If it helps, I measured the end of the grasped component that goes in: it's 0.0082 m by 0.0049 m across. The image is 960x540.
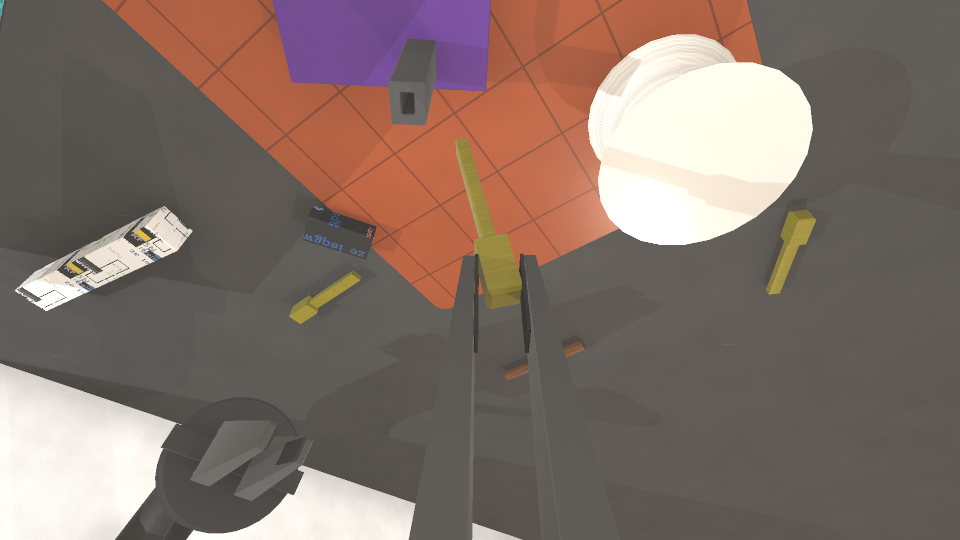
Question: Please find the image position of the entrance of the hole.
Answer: (407, 103)
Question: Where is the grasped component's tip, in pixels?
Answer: (461, 145)
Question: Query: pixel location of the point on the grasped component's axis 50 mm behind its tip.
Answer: (488, 241)
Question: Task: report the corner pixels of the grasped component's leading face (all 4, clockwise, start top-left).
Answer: (455, 138), (467, 136), (467, 151), (455, 153)
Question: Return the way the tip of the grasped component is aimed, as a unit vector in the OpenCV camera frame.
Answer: [-0.22, -0.83, 0.51]
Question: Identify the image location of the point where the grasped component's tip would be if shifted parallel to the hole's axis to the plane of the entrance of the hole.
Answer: (461, 143)
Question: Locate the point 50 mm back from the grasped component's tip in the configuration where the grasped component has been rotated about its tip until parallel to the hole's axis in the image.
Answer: (456, 216)
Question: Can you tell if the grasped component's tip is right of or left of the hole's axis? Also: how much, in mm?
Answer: right, 24 mm
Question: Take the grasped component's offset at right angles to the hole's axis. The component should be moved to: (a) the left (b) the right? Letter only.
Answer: a
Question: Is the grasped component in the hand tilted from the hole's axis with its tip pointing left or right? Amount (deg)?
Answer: left, 16 degrees
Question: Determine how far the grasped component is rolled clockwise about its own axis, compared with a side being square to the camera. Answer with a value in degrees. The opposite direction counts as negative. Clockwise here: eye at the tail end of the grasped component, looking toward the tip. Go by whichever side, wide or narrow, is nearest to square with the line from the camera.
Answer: 11
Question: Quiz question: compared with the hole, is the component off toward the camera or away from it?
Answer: Away from it
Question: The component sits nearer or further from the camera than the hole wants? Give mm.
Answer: Further, 11 mm.
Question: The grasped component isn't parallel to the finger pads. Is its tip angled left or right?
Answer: left
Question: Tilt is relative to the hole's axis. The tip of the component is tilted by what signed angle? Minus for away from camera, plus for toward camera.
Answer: +12°
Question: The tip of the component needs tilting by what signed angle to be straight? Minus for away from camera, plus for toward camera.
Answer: -12°
